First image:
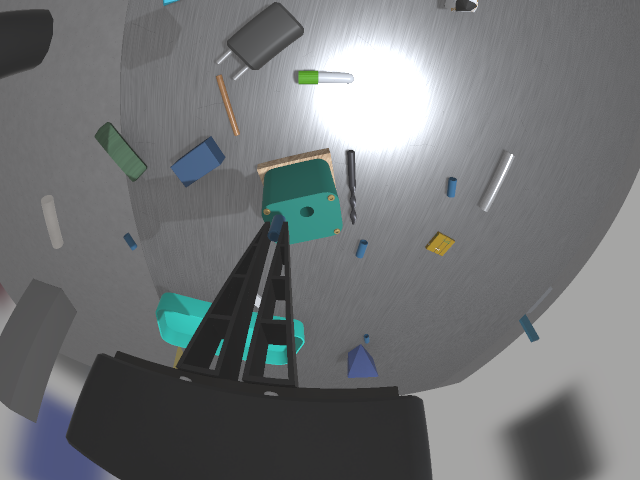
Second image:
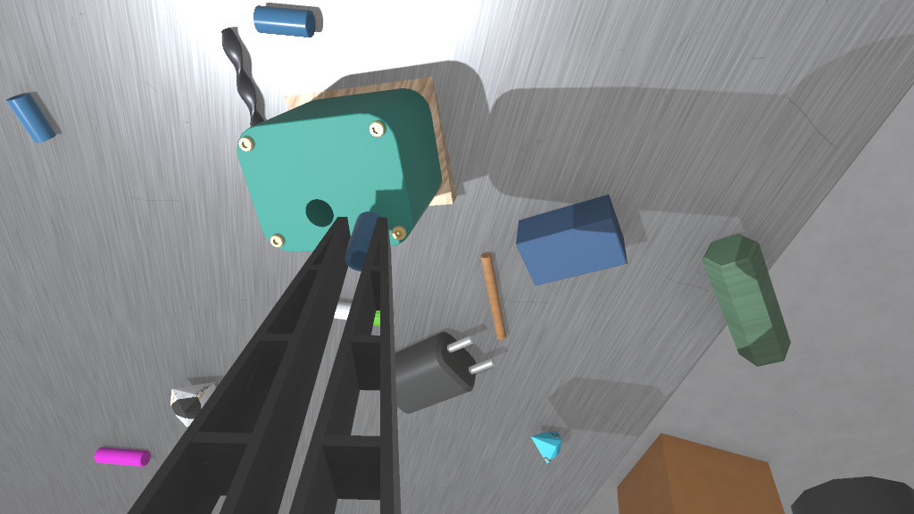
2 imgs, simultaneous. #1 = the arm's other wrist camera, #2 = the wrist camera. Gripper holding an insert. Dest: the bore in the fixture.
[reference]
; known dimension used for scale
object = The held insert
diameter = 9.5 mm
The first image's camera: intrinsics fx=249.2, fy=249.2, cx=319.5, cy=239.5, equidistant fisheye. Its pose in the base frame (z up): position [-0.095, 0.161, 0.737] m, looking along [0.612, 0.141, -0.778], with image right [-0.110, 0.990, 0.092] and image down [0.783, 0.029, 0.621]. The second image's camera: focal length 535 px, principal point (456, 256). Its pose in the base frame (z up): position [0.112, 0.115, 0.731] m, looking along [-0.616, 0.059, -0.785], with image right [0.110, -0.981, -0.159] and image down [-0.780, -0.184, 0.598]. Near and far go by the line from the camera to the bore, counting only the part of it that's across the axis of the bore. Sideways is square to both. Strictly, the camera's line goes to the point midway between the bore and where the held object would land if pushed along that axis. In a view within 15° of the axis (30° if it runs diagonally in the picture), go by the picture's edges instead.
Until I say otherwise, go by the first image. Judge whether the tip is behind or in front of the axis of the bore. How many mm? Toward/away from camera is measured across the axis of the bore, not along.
0.8 mm behind

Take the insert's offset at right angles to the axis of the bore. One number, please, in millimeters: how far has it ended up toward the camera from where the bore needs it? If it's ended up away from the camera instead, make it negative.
-0.8 mm

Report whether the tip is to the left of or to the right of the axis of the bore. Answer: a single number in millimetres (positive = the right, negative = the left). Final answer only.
-20.7

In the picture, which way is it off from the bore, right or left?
left

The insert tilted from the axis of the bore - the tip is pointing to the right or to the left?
Right

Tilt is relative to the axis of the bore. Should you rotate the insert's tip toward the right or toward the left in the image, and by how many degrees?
Toward the left, 9°

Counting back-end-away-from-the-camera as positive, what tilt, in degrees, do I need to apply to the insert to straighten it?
11 degrees

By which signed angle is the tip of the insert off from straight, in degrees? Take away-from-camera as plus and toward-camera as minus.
+11°
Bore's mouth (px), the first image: (306, 211)
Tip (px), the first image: (279, 219)
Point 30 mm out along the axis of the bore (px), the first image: (310, 242)
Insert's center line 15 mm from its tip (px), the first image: (275, 231)
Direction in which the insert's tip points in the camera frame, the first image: [0.03, -0.61, 0.79]
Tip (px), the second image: (370, 223)
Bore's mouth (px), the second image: (319, 213)
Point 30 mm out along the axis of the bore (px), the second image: (278, 249)
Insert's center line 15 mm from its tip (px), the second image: (362, 250)
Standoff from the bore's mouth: 5.4 mm
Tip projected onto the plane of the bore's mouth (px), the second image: (375, 217)
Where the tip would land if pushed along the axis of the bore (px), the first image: (279, 214)

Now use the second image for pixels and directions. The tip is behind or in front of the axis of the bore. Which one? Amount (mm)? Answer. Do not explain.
14.6 mm in front
